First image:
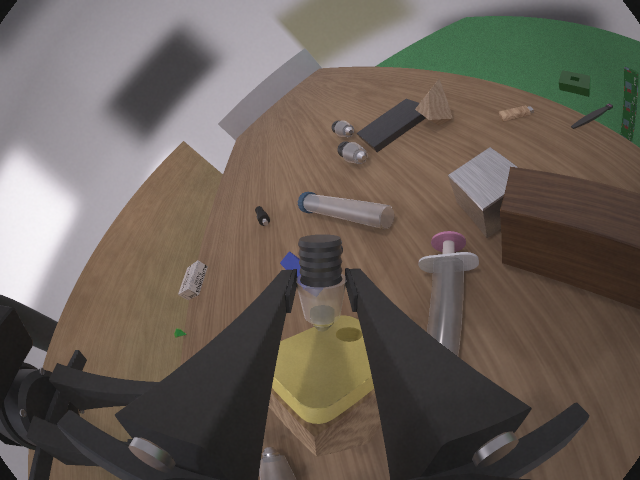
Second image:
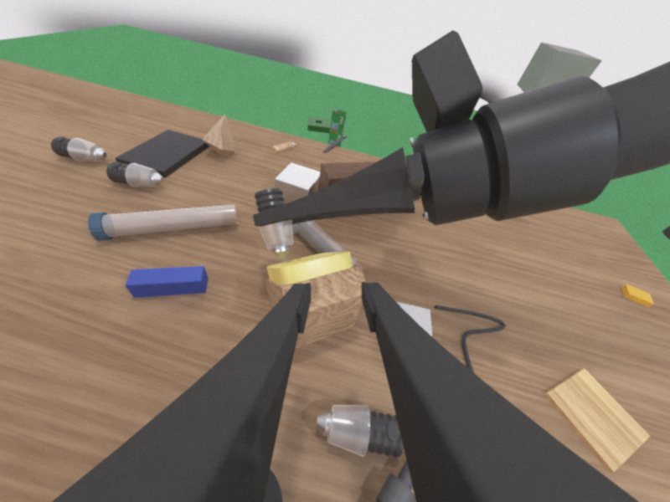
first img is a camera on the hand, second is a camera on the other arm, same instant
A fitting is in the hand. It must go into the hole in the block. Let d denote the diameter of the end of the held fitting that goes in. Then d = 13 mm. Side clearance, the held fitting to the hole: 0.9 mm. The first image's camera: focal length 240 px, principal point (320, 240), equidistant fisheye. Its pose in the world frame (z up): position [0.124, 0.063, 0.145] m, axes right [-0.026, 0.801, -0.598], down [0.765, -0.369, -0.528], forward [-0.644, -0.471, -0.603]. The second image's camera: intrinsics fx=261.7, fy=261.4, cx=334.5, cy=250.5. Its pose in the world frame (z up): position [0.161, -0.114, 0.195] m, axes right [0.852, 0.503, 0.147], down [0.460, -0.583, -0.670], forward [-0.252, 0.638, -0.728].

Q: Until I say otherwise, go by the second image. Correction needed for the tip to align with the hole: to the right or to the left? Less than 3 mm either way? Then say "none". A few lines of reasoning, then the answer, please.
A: Tip at (283, 257), hole at (292, 260)
Gap along the axis ≈ 4.6 mm
Pushed straight in, it lands at (284, 263)
Its miss has a component of 8.7 px to the left
Scale that way ≈ 1.31 px/mm
Offset = 8.7 / 1.31 = 6.6 mm
Final answer: right

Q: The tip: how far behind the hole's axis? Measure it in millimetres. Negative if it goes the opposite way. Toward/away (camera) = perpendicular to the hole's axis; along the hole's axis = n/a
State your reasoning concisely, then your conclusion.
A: The second image: tip at (283, 257), hole at (292, 260)
The first image: tip at (322, 328), hole at (349, 334)
Let g be the gap along the axis, d the offset away from the second image's camera, and s the offset to the right in the second image
s ≈ -6.6 mm
In the second image it looks 3.9 mm out along the axis: 1.0 g + 0.05 d = 3.9
In the first image it looks -14.3 mm across the axis (right is positive): 0.82 d + 0.57 s = -14.3
Solving: g = 4.5 mm, d = -12.9 mm
Final answer: -12.9

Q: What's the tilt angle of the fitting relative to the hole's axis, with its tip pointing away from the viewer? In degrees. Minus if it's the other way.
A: 0
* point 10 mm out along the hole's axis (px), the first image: (349, 318)
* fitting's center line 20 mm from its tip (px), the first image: (321, 295)
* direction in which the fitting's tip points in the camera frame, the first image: [0.03, 0.98, 0.20]
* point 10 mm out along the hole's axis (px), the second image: (290, 248)
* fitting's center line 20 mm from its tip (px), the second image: (277, 231)
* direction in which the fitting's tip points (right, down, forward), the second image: [0.21, 0.98, 0.05]
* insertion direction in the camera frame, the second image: [0.21, 0.98, 0.05]
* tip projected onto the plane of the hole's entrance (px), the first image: (323, 335)
